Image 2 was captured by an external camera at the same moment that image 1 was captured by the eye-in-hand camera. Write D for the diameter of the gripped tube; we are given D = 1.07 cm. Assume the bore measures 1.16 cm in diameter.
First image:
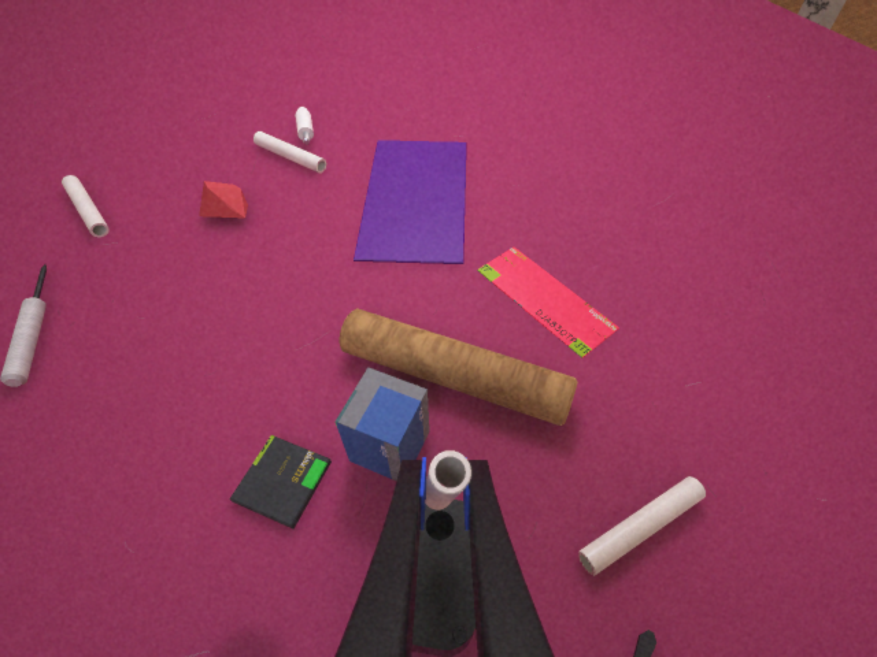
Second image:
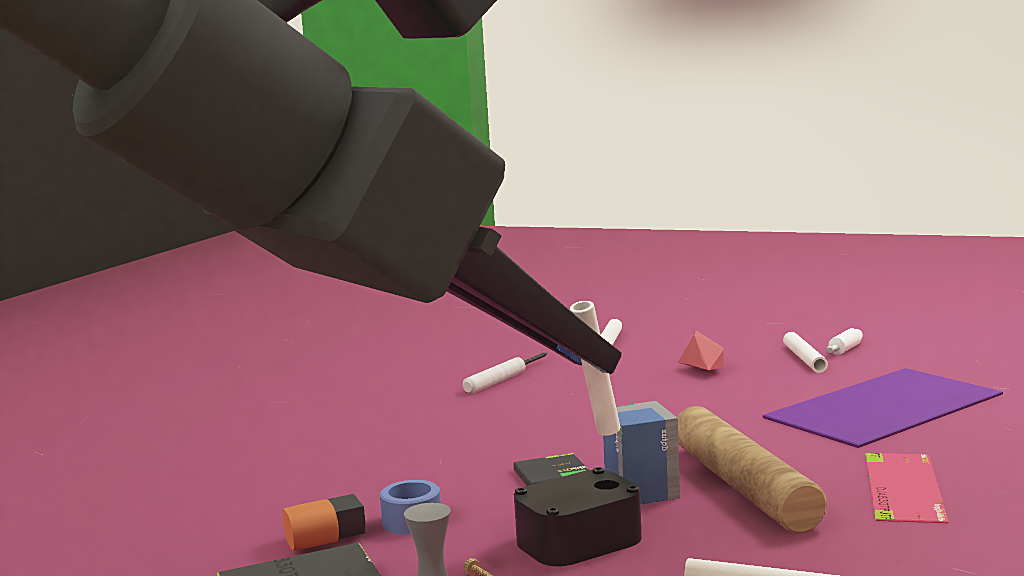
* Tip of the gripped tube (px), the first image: (437, 494)
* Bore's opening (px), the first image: (439, 525)
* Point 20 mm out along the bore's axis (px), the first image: (439, 508)
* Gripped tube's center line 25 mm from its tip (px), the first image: (441, 487)
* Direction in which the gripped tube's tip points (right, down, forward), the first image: [-0.06, 0.39, 0.92]
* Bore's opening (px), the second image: (606, 484)
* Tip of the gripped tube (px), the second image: (608, 429)
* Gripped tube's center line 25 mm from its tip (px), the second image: (598, 381)
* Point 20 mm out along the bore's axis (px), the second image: (604, 443)
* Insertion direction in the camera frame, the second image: [0.06, 0.97, 0.22]
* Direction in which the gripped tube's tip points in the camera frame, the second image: [0.22, 0.89, 0.41]
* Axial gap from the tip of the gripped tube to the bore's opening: 0.0258 m
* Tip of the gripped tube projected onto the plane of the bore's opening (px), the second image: (611, 482)
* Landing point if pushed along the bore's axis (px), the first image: (438, 516)

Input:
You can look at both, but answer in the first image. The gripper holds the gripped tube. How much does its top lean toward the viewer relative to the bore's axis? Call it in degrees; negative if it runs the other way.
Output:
+15

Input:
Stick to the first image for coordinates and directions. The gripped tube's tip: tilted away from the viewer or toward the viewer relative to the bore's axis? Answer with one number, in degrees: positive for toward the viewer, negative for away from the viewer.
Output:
-15

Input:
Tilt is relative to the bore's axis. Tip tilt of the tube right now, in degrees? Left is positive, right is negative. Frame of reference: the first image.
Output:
+3°

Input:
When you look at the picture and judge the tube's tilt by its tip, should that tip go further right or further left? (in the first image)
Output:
The tip should go further right.

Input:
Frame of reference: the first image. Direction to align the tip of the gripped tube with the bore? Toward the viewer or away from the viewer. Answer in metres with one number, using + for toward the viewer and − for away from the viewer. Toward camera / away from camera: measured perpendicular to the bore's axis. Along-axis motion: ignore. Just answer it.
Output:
+0.0034

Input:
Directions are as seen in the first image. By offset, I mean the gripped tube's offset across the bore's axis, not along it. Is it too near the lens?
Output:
No

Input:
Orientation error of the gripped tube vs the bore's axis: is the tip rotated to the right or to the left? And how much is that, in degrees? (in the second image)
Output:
9 deg right
